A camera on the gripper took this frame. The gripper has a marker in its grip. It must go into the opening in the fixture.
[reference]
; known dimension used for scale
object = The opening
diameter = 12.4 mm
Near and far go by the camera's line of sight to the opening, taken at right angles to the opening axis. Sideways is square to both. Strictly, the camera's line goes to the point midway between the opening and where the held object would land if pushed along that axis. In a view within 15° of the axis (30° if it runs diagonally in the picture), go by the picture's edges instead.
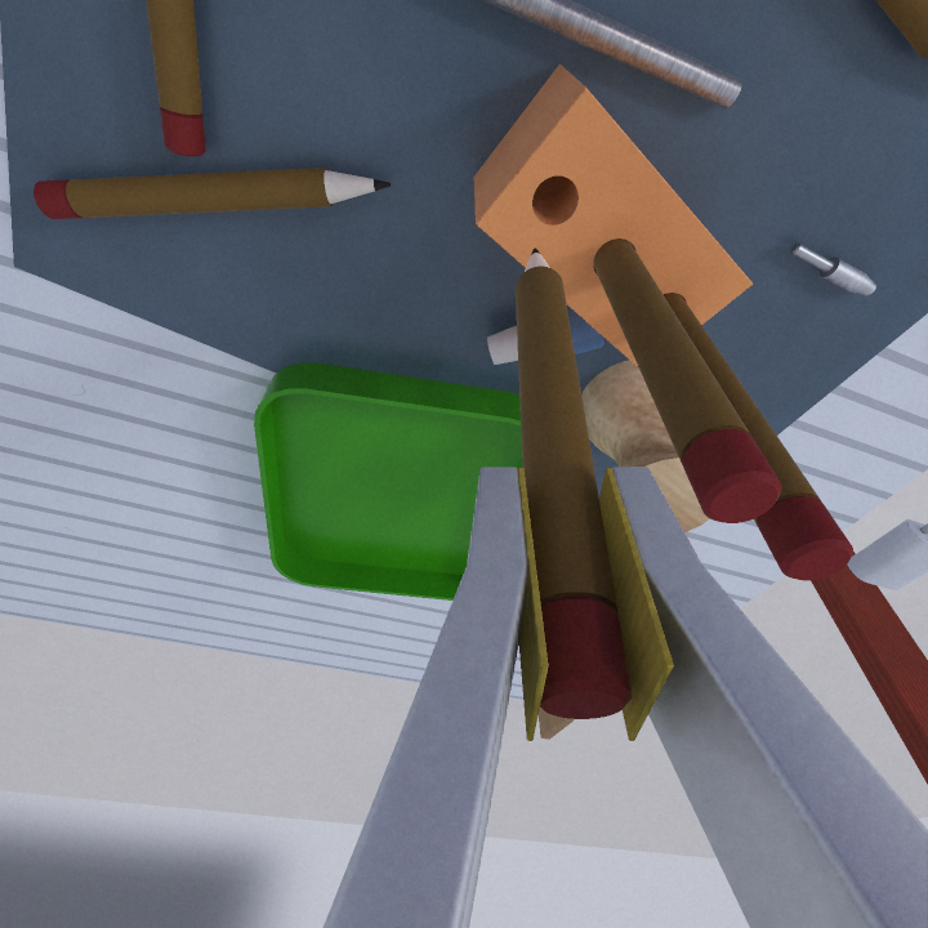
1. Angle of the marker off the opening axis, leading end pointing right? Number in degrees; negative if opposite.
4

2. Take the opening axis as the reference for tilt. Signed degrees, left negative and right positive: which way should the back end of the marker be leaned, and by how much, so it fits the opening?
+4°

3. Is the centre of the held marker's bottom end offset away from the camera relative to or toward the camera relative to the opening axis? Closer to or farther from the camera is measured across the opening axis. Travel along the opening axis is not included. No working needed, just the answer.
away

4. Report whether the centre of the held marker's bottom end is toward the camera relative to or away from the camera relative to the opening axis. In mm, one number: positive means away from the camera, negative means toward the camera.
7.7

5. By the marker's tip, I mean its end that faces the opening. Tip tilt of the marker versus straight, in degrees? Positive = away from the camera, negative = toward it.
-3°

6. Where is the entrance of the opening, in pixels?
(555, 201)

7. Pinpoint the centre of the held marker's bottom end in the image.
(535, 250)

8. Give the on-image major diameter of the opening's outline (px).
51 px

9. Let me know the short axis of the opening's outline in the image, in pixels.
44 px

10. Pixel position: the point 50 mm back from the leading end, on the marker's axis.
(546, 359)

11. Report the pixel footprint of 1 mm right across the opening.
3.9

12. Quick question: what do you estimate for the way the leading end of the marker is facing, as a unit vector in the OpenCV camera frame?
[0.04, -0.74, 0.67]

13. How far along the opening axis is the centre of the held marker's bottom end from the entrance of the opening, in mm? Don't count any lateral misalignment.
6.4 mm

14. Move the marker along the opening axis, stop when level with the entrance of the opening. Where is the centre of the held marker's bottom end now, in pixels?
(532, 241)

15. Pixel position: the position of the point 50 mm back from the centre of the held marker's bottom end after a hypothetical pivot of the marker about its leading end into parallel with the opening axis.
(558, 343)

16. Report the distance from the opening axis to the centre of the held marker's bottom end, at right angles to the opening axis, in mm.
11.8 mm
